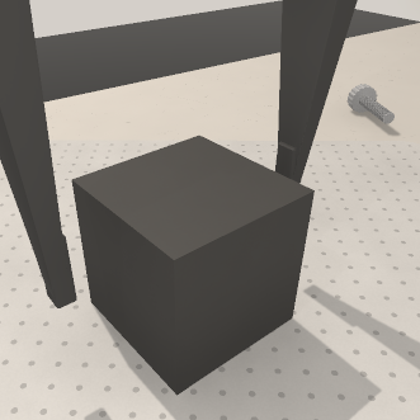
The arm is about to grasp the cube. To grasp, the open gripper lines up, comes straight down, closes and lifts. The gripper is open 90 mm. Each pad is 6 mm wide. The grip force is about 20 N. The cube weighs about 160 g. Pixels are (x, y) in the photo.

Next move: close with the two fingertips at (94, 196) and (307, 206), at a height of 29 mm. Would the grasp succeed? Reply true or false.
false
